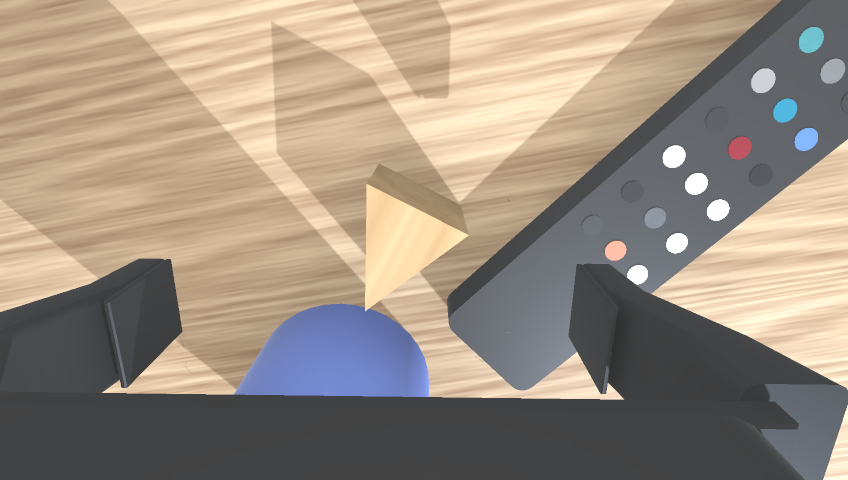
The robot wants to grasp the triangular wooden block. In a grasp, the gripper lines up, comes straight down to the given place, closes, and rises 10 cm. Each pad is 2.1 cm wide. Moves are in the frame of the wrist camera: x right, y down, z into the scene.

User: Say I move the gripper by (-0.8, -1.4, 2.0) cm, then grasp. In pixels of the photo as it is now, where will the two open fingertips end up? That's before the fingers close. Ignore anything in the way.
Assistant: (186, 241) and (527, 245)

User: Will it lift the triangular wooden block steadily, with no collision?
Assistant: Yes.

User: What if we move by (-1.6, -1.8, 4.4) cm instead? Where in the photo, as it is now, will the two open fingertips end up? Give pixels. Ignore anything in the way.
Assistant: (195, 231) and (490, 234)

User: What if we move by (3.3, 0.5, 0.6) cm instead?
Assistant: (306, 310) and (684, 315)

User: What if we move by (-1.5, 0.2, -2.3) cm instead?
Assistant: (55, 317) and (533, 323)

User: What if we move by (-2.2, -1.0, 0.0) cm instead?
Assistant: (97, 259) and (491, 264)

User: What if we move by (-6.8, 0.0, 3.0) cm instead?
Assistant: (18, 285) and (338, 289)

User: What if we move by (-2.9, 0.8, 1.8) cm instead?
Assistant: (112, 316) and (458, 320)
